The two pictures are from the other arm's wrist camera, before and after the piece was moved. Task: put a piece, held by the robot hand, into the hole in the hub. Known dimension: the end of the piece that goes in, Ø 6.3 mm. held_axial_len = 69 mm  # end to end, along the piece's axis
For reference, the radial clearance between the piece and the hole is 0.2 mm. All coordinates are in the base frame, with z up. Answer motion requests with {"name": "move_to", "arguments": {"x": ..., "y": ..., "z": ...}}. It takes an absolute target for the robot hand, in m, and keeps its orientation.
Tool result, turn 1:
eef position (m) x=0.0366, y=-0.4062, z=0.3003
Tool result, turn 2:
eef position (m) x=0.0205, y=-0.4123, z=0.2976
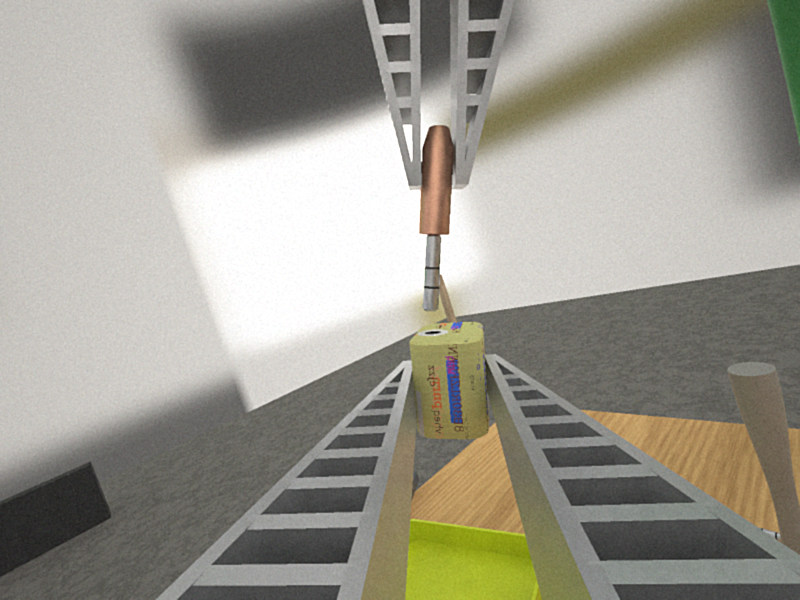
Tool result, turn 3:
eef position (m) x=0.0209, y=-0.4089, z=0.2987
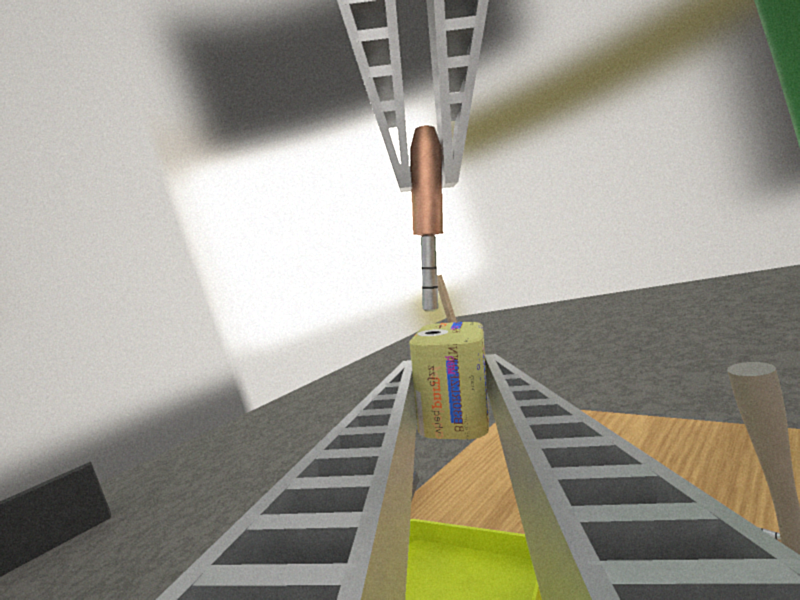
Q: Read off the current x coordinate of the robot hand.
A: 0.0209
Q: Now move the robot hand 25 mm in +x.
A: {"name": "move_to", "arguments": {"x": 0.0459, "y": -0.4089, "z": 0.2987}}
